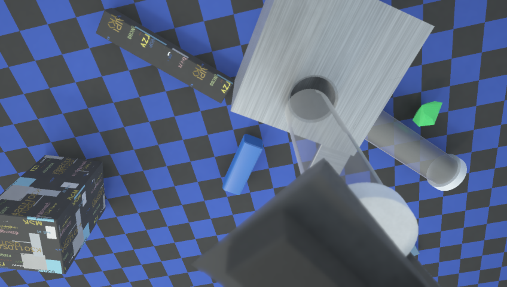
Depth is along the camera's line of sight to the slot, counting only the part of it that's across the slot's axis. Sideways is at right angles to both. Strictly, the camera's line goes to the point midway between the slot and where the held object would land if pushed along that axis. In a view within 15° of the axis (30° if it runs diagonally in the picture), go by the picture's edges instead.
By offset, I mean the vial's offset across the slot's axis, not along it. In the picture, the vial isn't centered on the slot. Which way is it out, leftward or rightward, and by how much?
Leftward, 5 mm
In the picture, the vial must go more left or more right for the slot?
More right
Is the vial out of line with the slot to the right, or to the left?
left
